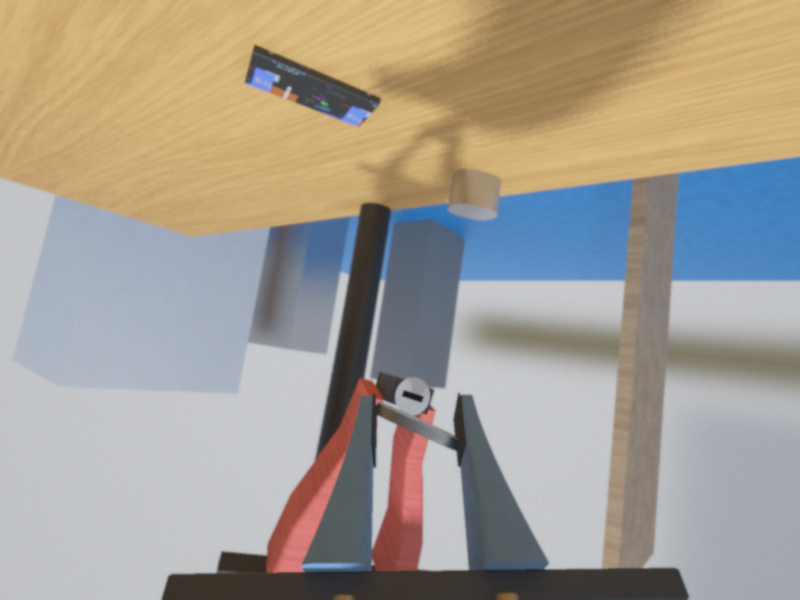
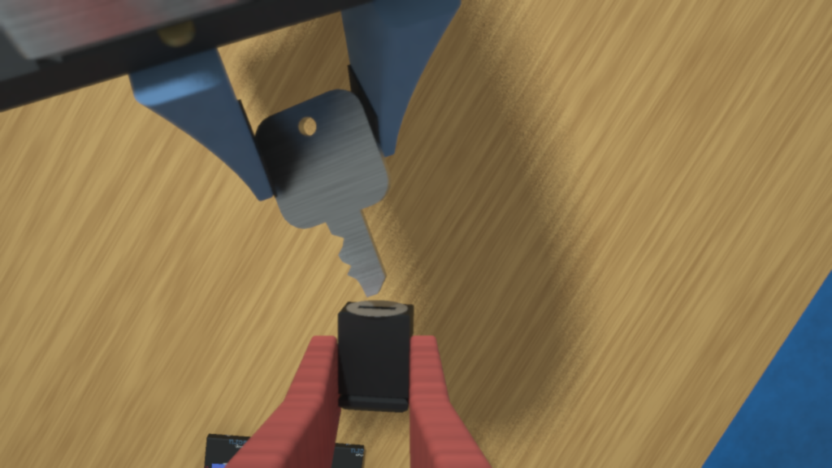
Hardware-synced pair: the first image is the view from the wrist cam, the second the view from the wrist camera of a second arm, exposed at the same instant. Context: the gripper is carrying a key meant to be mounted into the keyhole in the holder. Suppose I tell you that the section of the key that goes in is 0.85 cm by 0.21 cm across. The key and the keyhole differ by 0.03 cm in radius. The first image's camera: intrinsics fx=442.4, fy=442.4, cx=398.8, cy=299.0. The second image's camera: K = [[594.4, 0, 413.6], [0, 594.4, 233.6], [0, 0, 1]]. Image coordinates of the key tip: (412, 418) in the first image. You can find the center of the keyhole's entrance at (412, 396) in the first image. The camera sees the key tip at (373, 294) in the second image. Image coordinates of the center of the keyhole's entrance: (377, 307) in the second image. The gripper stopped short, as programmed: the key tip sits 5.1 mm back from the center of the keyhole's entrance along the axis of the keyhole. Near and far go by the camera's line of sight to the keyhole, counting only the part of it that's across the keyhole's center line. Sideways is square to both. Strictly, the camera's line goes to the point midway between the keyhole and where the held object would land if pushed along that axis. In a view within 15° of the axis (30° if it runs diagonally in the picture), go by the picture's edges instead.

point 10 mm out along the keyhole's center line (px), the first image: (423, 400)
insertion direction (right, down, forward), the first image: [-0.35, 0.06, 0.94]
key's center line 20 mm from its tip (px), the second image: (341, 210)
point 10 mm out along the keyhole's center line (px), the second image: (377, 266)
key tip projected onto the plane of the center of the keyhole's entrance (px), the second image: (373, 316)
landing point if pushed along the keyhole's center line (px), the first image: (407, 415)
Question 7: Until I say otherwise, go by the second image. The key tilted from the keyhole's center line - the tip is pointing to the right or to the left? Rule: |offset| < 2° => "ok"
right
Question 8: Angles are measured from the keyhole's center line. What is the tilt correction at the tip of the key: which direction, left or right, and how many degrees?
Left, 21.2°
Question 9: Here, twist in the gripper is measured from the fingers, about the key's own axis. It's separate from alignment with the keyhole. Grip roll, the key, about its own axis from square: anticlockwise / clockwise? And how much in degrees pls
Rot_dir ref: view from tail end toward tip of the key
clockwise, 24.4°
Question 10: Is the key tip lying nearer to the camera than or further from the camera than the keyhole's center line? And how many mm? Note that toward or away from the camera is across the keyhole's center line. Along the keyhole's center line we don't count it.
nearer, 7.5 mm
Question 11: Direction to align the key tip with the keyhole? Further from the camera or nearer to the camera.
further
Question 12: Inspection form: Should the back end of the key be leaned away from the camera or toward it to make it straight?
The back end should be leaned 4.6° toward the camera.
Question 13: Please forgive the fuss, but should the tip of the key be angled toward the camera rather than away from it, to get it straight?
No
